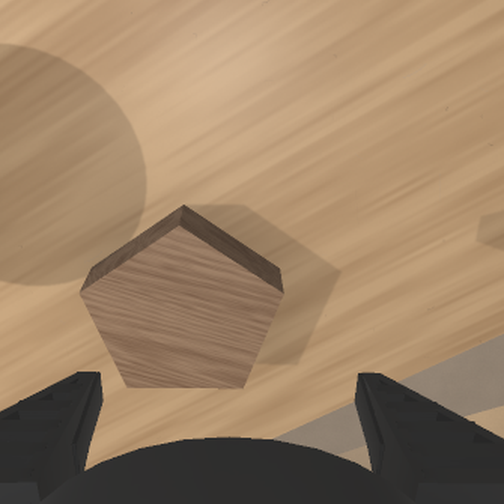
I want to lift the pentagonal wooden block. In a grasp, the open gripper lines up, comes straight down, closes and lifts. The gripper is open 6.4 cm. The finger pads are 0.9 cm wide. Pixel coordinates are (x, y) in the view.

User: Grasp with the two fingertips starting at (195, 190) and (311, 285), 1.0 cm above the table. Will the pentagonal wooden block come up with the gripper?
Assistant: No
